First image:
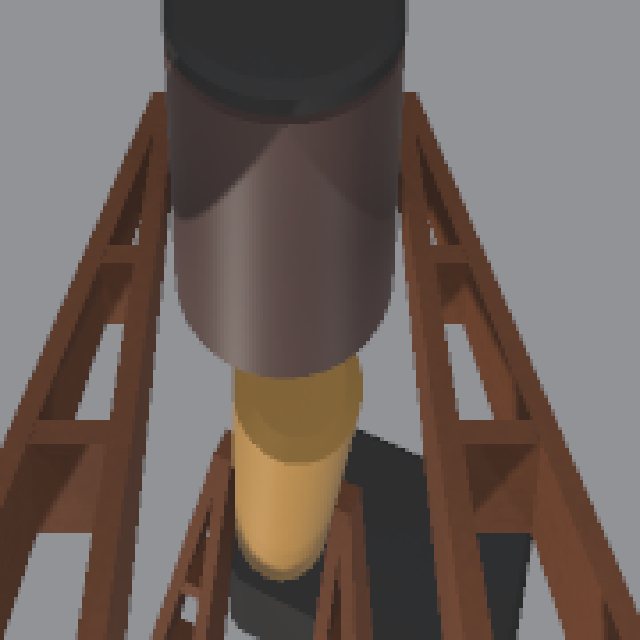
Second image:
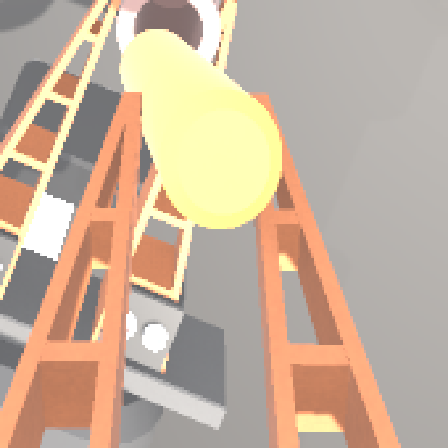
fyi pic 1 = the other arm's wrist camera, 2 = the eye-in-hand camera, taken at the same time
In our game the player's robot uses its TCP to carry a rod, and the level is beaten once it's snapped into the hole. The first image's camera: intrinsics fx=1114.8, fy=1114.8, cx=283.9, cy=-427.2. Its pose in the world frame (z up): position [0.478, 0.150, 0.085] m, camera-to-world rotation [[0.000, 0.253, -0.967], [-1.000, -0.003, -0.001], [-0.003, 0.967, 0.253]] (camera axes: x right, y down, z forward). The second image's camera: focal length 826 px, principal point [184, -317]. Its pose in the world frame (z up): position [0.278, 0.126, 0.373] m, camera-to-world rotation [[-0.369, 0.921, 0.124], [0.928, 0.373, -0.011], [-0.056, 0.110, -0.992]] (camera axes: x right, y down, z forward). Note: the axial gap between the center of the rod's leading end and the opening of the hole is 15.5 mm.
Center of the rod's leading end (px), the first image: [298, 377]
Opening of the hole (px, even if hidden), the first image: [284, 265]
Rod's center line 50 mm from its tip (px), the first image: [286, 475]
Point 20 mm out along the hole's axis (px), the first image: [284, 384]
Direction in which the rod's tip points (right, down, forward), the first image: [0.03, -0.76, -0.65]
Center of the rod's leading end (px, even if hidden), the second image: [155, 66]
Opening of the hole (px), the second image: [168, 29]
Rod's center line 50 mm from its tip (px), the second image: [187, 110]
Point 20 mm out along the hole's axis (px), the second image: [165, 69]
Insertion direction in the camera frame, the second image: [0.01, 0.00, 1.00]
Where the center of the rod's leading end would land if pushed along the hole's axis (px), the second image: [158, 35]
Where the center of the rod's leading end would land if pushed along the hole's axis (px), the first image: [298, 284]
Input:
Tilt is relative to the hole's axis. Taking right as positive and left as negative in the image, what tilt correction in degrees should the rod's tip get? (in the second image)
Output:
6.8°
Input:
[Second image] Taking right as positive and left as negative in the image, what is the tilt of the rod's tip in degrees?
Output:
-6.8°
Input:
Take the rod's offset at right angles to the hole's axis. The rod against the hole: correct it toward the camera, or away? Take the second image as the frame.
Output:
toward the camera
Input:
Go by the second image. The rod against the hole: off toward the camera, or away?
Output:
away
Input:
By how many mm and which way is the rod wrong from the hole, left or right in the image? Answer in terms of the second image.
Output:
2.1 mm left
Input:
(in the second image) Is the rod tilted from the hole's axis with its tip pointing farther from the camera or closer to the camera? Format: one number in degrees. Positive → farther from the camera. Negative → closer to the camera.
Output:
+18.2
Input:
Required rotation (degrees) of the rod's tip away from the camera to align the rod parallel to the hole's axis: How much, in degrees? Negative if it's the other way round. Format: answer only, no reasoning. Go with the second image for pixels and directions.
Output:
-18.2
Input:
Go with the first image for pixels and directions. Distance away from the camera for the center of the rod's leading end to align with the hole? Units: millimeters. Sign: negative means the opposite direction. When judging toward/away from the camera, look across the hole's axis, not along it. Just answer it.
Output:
+2.1
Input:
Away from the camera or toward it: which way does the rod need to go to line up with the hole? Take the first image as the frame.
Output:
away
